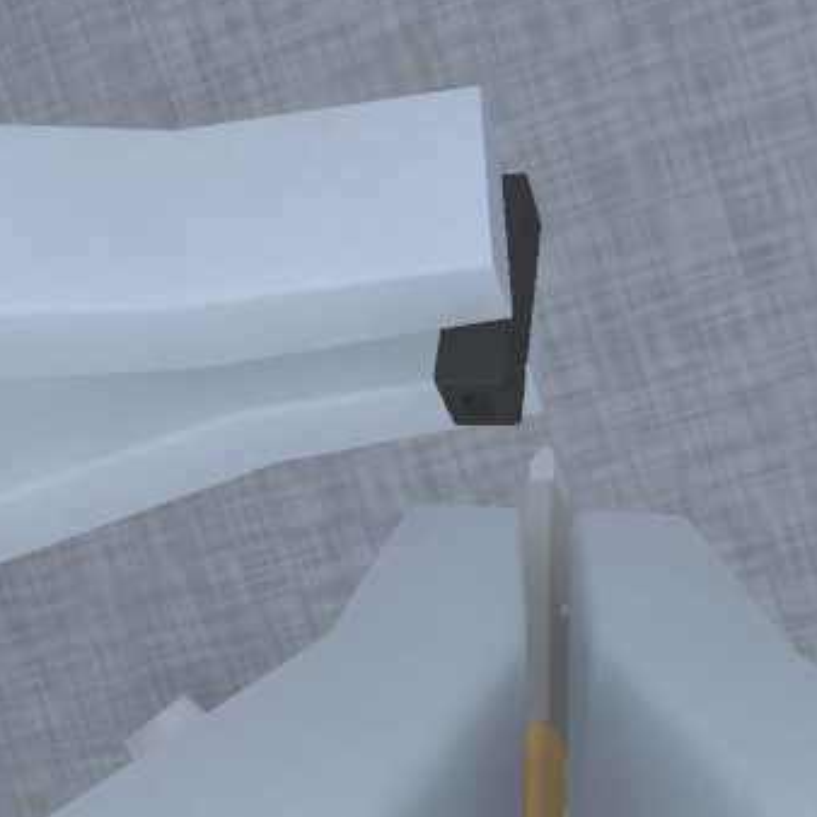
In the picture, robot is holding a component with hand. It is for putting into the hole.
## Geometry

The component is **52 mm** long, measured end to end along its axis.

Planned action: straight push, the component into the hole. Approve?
No. Swing the component's tail end 3° left and 7° to the far side, pivoting on its leading end. Roll it 7° clockwise, as seen from its tail end. Move the component 7 mm left and 6 mm to the far side. Then guide it straight in.
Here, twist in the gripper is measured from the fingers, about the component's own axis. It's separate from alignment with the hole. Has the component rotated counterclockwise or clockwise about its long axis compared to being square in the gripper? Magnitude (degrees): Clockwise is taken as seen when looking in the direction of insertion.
19° counterclockwise
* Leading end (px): [548, 452]
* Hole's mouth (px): [477, 405]
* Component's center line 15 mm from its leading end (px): [545, 616]
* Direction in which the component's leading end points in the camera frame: [0.04, -0.78, 0.62]
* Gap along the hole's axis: 7 mm
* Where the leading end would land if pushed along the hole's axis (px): [555, 379]
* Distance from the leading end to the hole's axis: 9 mm
